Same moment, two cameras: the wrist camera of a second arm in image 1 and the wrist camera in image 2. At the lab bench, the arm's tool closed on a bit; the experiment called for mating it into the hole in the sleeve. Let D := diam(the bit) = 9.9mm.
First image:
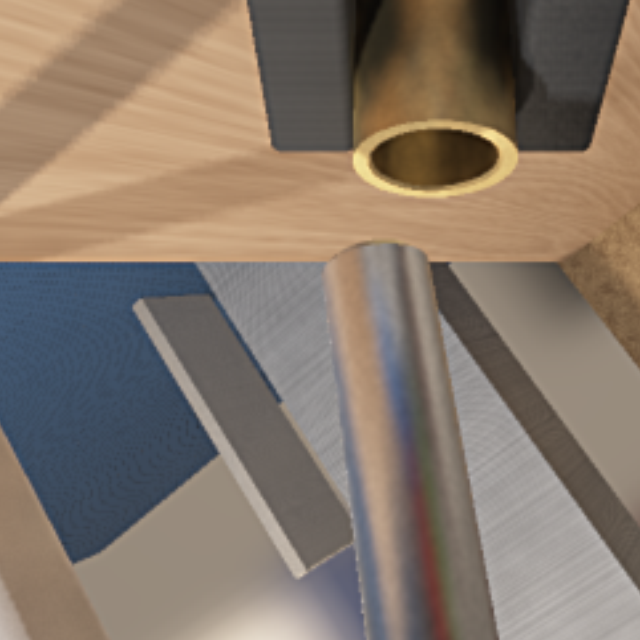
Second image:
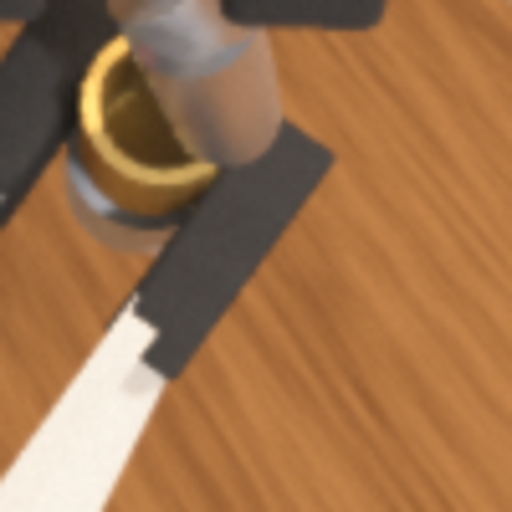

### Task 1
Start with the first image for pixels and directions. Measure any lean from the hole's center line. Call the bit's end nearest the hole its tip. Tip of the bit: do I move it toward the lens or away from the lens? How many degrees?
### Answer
Toward the lens, 5.0°
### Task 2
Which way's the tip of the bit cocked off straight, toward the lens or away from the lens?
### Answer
Away
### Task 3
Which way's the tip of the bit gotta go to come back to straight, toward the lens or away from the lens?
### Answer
Toward
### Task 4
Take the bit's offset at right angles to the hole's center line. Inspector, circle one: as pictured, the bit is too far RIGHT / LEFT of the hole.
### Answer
Left
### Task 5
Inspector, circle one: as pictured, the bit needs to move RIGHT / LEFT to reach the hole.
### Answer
Right
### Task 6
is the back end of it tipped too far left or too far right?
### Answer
right
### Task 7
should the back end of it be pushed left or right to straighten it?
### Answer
left
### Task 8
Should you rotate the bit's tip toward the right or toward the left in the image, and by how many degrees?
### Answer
Toward the right, 8.3°
